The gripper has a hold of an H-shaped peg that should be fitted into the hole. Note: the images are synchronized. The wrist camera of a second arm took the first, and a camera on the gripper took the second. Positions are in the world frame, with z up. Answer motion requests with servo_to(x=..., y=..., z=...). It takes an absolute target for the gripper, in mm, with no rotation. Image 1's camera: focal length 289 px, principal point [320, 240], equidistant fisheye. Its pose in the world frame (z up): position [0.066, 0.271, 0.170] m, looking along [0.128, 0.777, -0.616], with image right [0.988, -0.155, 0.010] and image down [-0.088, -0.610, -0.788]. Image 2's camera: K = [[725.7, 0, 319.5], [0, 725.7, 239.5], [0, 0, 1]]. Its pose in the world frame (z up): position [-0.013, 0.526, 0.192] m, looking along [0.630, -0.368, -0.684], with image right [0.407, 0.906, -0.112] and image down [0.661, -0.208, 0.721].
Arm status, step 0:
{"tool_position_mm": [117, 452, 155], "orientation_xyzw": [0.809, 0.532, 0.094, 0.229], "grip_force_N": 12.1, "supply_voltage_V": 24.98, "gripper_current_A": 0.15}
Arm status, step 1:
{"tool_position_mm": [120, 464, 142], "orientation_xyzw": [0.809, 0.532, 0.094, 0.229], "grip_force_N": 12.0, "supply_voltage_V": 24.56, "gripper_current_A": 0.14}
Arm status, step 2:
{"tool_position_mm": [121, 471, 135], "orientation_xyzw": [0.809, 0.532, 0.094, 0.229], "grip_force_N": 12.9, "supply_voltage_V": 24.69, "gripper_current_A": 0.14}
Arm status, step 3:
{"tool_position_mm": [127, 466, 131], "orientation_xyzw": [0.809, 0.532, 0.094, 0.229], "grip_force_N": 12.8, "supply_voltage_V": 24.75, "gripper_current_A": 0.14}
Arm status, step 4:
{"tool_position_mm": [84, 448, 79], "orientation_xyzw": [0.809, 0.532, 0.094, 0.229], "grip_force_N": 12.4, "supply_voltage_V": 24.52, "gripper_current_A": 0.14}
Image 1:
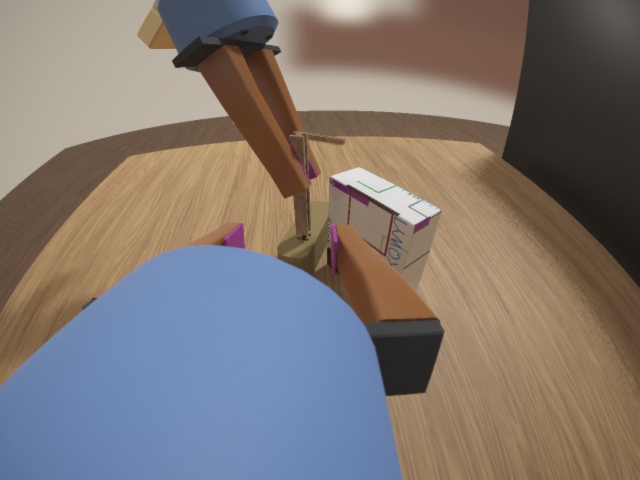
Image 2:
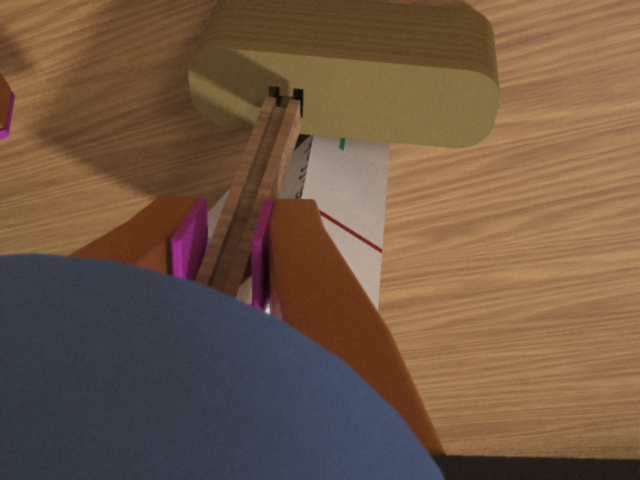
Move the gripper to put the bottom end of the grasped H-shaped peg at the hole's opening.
servo_to(x=84, y=448, z=74)

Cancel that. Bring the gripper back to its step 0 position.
servo_to(x=117, y=452, z=155)
